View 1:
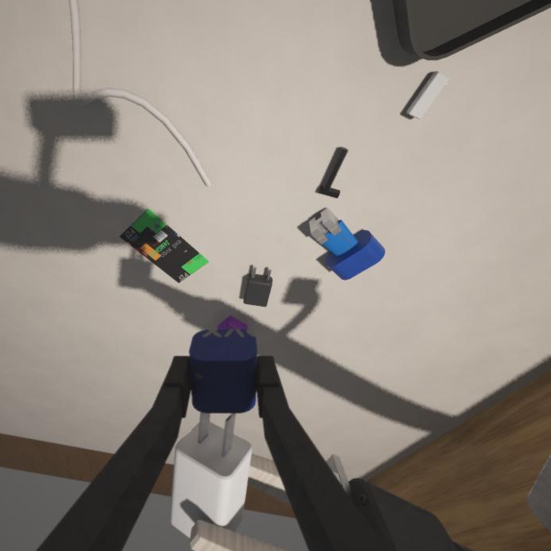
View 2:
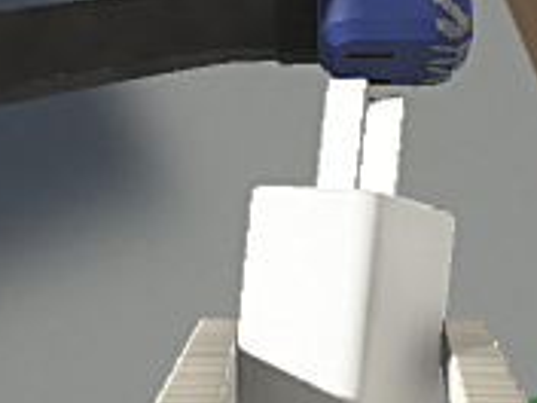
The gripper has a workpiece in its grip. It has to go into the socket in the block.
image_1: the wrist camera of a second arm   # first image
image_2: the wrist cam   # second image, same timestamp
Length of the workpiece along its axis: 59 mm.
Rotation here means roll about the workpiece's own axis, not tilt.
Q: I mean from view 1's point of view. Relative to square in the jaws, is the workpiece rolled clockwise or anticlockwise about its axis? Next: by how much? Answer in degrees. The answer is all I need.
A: 31° clockwise
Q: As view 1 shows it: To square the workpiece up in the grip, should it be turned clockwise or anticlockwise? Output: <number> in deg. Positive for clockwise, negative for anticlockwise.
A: -31
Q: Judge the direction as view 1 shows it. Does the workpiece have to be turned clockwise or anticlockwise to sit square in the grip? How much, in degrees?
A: 31° anticlockwise
